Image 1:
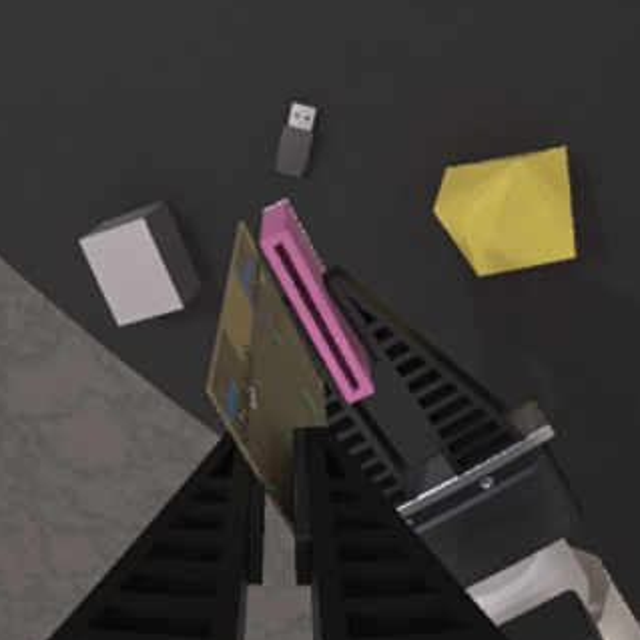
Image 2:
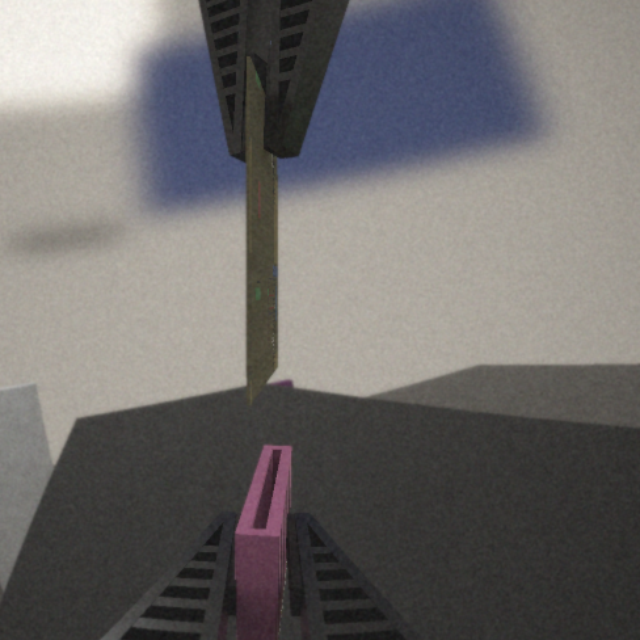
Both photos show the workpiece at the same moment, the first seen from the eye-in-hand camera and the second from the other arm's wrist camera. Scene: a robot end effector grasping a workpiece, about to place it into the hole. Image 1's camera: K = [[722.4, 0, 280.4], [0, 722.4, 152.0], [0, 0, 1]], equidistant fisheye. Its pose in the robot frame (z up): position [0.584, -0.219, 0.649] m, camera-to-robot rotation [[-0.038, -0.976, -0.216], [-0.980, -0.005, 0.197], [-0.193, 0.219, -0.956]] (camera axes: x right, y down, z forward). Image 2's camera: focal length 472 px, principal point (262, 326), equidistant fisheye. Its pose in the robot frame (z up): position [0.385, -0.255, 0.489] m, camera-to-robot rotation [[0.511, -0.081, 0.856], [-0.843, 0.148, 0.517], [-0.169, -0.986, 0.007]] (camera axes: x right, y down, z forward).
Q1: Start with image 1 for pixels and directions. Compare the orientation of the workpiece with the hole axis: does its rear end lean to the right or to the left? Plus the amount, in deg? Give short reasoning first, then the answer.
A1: Tip at (283, 306)
50 mm back along its center line: (282, 403)
If it were straight, that would be at (281, 397)
The difference has a component of 0.5 px to the right
At about 4.81 px/mm, that's 0.5 / 4.81 = 0.1 mm
Its rear end leans asin(0.1 / 50) = 0° that way
So: 0°

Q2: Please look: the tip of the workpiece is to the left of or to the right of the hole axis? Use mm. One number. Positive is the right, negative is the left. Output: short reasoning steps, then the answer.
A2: Tip at (283, 306), hole at (319, 321)
Gap along the axis ≈ 23.2 mm
Pushed straight in, it lands at (283, 277)
Its miss has a component of 33.6 px to the left
Scale that way ≈ 3.28 px/mm
Offset = 33.6 / 3.28 = 10.2 mm
So: -10.2

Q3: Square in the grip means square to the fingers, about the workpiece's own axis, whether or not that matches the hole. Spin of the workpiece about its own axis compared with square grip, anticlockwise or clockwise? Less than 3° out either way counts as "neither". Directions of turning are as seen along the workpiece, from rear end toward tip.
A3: anticlockwise

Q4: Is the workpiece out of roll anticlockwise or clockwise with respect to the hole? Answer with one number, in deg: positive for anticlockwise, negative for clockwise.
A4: -3

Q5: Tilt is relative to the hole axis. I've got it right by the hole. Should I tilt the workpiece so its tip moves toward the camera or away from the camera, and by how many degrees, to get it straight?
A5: Tip away from the camera, 2°

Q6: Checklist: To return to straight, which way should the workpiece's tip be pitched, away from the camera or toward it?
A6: The tip should be pitched 2° away from the camera.

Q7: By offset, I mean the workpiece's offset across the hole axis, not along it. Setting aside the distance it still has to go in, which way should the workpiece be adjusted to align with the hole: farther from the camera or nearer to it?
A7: Farther

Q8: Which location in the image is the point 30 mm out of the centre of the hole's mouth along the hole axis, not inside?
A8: (323, 364)

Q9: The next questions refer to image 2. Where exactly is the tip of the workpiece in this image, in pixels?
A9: (265, 383)

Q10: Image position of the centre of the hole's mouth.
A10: (270, 480)

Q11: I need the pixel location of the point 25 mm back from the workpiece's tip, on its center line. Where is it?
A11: (265, 297)

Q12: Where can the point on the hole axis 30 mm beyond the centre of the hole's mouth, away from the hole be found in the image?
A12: (271, 369)

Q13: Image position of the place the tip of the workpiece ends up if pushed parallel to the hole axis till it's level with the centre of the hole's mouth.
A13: (264, 458)

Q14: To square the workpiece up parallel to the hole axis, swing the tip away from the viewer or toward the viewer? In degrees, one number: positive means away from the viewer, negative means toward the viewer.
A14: -2
